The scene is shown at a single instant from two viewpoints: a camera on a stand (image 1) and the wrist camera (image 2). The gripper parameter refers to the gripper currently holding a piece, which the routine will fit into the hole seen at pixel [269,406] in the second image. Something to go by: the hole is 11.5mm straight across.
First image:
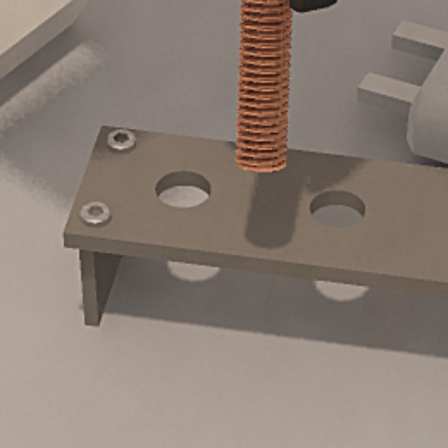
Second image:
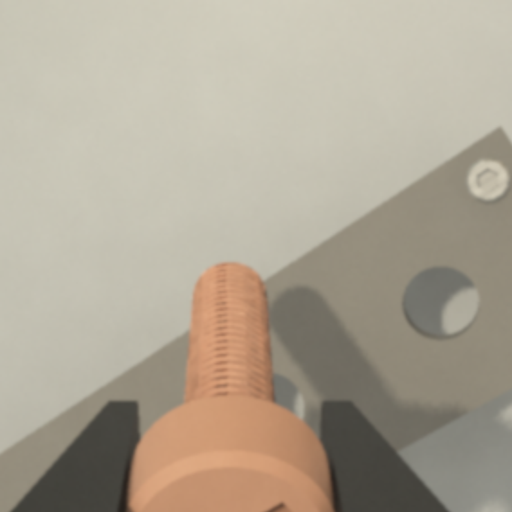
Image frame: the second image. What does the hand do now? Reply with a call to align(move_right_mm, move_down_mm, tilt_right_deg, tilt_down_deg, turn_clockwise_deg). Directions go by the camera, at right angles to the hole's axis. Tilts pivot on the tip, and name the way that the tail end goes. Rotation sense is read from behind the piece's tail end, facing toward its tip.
align(0.3, 22.8, -14, -16, 0)

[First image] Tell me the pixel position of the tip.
(260, 164)

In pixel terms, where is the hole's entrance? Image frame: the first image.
(337, 208)

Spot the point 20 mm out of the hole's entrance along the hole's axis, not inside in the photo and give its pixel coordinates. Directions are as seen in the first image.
(341, 131)

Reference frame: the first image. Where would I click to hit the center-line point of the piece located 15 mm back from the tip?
(263, 87)

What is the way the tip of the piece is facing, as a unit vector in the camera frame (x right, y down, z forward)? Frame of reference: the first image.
[-0.04, 0.88, 0.47]

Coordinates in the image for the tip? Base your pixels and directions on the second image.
(230, 294)

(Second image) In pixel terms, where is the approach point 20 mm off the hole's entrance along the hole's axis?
(240, 444)

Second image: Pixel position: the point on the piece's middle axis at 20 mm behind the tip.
(230, 369)

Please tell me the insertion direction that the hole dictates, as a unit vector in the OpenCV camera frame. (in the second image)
[0.24, -0.22, 0.95]

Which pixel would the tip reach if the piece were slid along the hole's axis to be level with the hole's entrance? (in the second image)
(268, 268)

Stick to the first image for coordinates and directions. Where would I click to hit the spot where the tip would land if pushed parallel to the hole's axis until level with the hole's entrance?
(260, 262)

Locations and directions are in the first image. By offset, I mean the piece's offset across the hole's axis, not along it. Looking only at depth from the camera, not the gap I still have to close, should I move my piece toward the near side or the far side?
Toward the far side.

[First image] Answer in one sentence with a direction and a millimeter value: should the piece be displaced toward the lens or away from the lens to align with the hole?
It should be displaced 16.8 mm away from the lens.

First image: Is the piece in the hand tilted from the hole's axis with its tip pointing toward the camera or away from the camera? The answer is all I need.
toward
